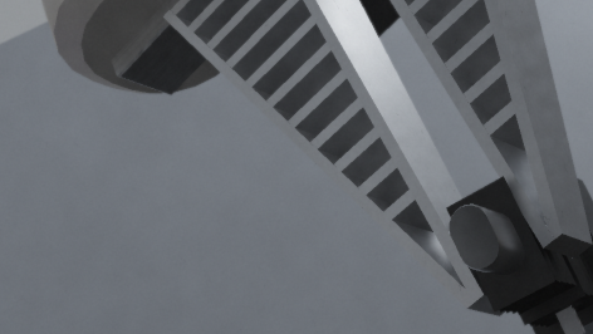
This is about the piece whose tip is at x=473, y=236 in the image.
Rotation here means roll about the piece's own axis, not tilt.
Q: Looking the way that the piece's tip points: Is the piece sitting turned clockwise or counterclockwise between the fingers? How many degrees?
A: 8.5° counterclockwise

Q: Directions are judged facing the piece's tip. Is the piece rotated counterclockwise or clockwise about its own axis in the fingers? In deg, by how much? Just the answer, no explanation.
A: 8.5° clockwise

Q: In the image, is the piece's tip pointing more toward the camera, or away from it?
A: toward
